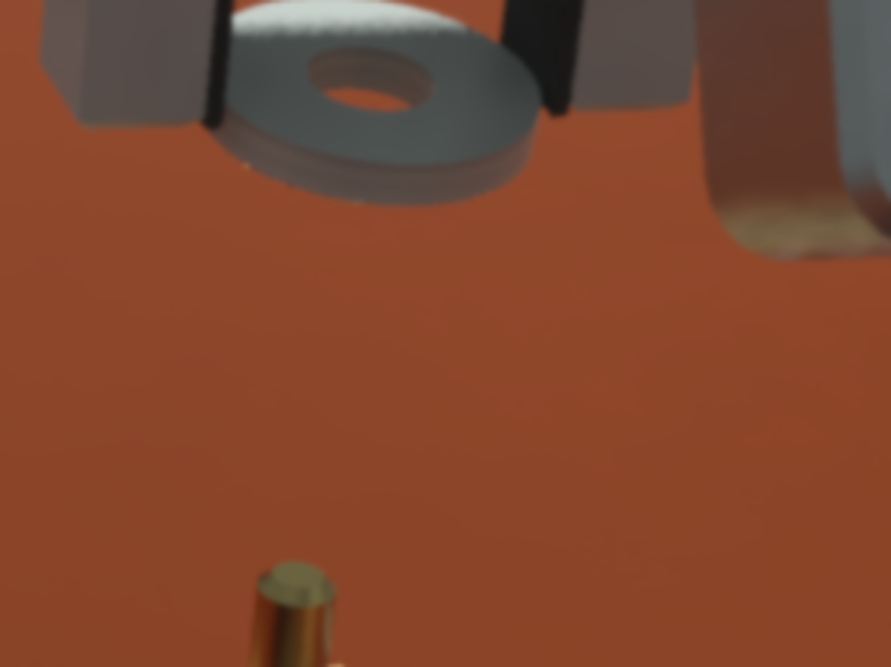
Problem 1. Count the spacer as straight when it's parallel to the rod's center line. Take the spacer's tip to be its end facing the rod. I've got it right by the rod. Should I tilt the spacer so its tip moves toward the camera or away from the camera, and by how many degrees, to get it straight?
Tip toward the camera, 6°
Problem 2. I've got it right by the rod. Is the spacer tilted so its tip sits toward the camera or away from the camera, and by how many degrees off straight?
Tip away from the camera, 6°
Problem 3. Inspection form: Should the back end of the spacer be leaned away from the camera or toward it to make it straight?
The back end should be leaned 6° away from the camera.
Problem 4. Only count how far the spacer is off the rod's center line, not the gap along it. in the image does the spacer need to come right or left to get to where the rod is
left
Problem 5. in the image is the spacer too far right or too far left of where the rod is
too far right
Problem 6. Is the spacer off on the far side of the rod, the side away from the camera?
No
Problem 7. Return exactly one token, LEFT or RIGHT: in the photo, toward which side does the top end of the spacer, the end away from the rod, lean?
RIGHT
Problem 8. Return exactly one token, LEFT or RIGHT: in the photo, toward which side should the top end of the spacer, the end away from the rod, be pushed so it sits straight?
LEFT
